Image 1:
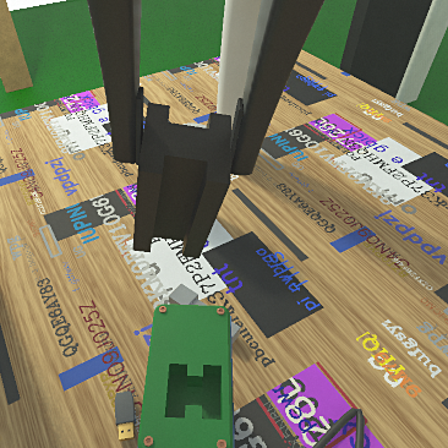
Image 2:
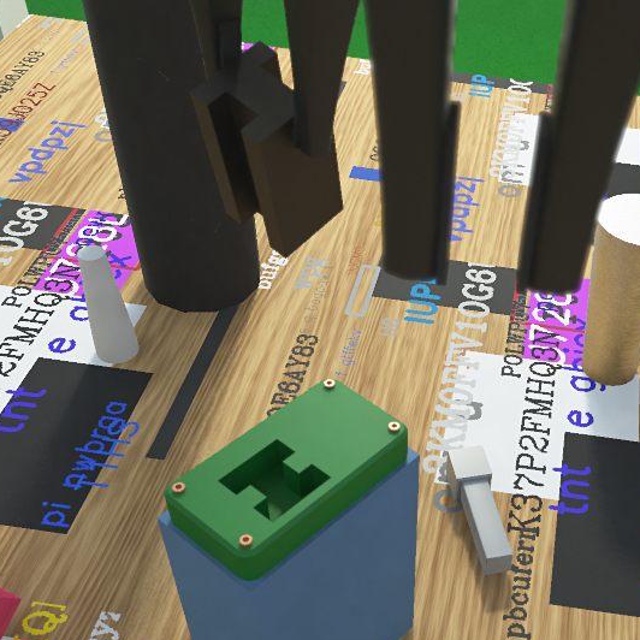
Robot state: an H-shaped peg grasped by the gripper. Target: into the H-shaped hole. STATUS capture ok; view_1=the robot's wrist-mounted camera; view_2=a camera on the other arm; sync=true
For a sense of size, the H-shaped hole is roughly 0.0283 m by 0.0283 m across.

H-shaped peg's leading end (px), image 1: [169, 225]
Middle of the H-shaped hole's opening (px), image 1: [194, 390]
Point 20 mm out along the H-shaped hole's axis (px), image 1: [194, 373]
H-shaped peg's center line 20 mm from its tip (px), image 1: [175, 196]
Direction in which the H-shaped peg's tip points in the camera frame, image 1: [-0.15, 0.45, 0.88]
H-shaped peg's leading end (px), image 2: [285, 211]
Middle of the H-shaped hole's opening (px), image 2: [274, 479]
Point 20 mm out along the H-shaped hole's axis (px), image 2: [269, 440]
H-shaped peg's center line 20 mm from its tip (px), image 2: [275, 165]
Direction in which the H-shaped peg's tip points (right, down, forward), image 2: [-0.06, 0.41, 0.91]
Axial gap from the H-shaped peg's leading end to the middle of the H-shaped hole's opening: 9.53 cm
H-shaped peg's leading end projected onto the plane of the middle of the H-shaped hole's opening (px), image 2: [305, 430]
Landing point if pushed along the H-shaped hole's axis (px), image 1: [178, 346]

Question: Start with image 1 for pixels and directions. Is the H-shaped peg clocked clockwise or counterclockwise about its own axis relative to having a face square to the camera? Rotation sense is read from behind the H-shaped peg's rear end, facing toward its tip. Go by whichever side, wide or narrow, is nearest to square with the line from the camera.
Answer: Counterclockwise

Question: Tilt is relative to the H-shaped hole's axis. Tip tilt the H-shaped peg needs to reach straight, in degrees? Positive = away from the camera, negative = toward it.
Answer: -16°

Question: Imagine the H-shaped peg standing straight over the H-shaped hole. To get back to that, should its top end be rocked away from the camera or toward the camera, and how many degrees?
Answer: Away from the camera, 16 degrees.

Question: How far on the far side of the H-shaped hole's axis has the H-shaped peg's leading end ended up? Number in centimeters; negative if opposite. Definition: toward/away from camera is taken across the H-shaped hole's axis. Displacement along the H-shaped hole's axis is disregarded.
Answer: 2.53

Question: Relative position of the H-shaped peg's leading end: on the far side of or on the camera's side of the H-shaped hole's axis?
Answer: Far side

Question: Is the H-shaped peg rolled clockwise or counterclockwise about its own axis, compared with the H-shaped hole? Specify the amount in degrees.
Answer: 0°

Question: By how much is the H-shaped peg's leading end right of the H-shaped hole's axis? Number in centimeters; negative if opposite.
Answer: -0.73

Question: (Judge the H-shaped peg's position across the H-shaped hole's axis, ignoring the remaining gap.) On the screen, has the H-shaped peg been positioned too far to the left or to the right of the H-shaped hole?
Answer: It has been positioned too far to the left.

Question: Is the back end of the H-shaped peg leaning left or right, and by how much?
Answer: Right, 9°
